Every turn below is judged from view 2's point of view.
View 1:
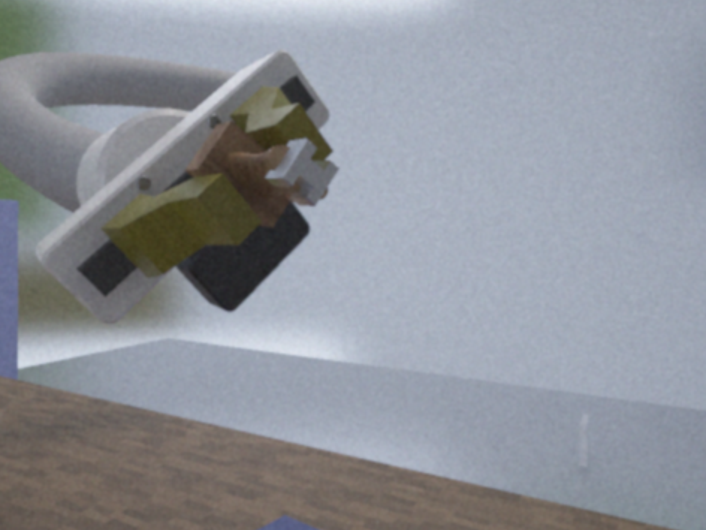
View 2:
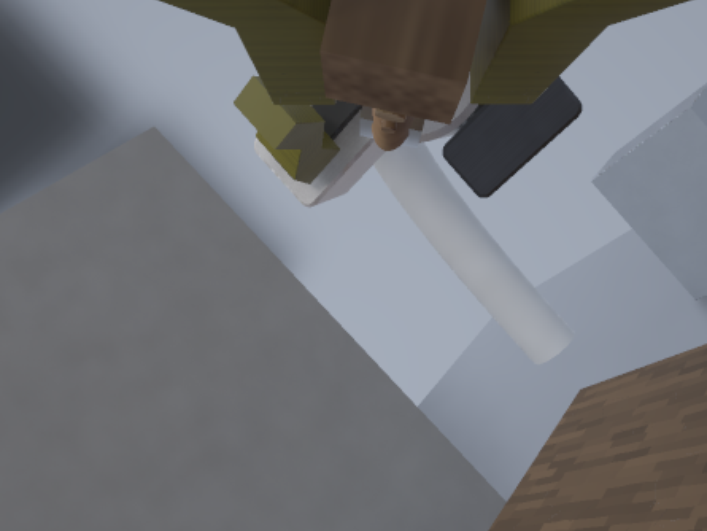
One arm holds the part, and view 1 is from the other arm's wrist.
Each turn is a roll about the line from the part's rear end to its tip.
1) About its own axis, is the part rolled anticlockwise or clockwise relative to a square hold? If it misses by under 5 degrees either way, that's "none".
Clockwise
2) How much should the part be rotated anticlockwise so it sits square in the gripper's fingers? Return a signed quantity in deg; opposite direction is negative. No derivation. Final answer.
13
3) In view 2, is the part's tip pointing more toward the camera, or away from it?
Away
